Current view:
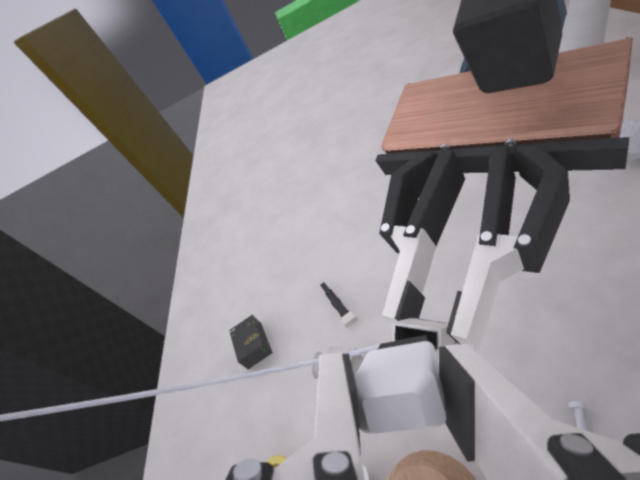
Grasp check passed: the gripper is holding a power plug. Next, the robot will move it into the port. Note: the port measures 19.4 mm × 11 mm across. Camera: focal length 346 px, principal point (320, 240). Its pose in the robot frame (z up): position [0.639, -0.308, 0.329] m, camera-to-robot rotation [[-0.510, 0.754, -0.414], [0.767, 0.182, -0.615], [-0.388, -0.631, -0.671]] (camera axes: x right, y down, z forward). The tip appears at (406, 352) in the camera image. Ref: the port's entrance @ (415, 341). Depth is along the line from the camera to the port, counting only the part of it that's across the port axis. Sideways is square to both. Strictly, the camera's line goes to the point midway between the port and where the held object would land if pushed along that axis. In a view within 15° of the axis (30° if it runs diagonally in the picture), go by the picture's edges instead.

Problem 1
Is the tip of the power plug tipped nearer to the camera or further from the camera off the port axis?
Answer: Further
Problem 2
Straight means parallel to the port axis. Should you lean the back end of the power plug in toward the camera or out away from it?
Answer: away
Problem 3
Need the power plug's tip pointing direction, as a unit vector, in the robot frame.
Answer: [-0.55, -0.35, -0.76]
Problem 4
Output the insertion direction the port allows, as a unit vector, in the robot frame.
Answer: [-0.57, 0.00, -0.82]
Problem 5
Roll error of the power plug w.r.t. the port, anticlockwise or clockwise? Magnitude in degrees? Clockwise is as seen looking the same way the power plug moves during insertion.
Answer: 16° anticlockwise
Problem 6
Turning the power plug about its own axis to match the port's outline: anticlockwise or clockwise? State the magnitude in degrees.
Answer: 16° clockwise
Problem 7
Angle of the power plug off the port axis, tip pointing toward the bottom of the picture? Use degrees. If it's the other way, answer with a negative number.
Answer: -14
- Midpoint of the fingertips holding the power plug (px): (394, 383)
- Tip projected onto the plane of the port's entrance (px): (418, 347)
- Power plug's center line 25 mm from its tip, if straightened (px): (376, 364)
